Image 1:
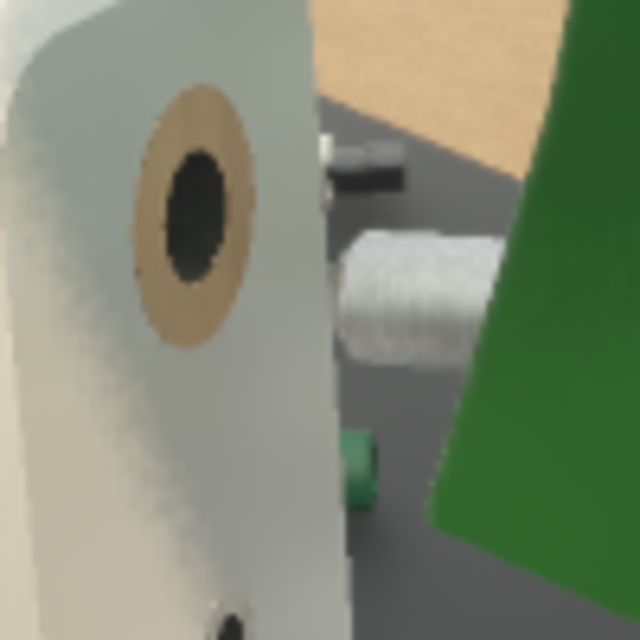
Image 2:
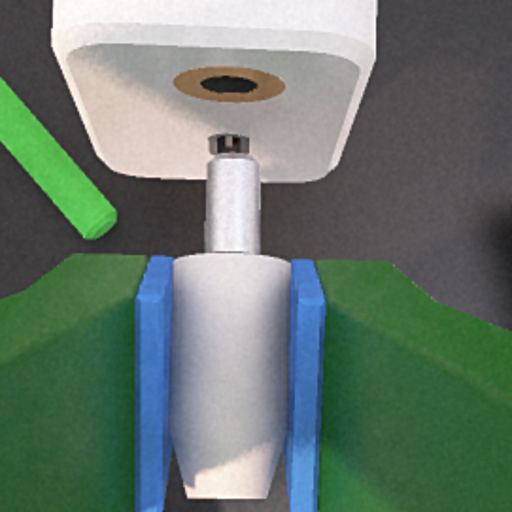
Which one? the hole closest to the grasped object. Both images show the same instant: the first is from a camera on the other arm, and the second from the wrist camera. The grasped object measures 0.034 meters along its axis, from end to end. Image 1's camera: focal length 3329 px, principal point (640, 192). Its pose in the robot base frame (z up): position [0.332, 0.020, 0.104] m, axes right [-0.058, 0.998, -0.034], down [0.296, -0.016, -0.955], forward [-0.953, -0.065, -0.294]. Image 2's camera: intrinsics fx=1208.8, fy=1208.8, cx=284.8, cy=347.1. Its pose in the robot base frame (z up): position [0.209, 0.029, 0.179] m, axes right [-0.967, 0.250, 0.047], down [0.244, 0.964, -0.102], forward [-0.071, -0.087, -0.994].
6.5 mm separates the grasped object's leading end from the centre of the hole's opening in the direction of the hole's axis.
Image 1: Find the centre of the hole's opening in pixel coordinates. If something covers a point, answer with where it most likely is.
(195, 216)

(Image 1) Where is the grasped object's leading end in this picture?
(348, 295)

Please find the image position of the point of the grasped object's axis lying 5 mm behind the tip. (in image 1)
(459, 303)

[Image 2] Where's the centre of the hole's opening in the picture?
(229, 84)

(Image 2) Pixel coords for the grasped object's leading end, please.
(234, 157)

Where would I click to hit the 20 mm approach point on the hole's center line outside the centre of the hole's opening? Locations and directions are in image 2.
(222, 283)

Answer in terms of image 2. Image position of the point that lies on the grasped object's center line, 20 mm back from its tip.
(229, 353)

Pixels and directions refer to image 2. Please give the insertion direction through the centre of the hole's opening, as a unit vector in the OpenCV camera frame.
[0.03, -0.99, 0.10]

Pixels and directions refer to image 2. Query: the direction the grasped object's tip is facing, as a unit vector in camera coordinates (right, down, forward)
[0.02, -0.99, 0.12]

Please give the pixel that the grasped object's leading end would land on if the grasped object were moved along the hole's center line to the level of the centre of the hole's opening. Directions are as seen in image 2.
(236, 95)

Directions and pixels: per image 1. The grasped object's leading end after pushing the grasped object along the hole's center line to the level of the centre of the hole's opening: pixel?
(208, 283)

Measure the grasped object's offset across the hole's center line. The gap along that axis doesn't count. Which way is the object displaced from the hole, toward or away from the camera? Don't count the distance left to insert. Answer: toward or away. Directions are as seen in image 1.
away

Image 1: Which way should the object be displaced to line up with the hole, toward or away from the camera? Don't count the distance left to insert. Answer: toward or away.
toward

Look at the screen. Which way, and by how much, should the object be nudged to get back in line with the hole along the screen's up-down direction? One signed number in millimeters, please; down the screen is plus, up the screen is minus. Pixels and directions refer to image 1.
-2.8 mm

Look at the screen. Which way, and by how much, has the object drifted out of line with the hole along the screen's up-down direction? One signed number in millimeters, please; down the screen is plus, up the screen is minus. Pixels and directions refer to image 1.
+2.8 mm

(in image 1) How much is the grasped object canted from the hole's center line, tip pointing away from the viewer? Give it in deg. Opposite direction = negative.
0
